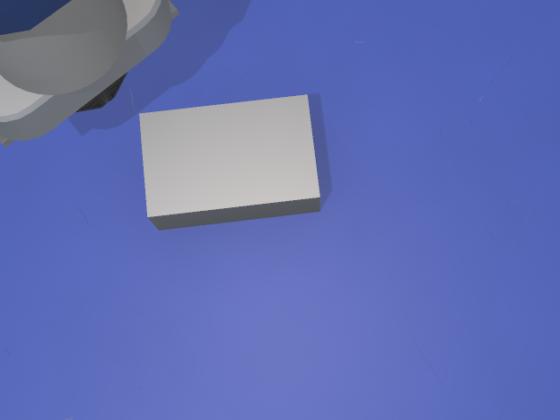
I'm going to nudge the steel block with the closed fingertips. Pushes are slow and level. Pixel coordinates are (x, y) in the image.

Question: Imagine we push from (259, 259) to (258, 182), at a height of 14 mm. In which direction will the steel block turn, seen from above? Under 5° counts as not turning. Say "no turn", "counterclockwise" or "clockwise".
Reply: counterclockwise
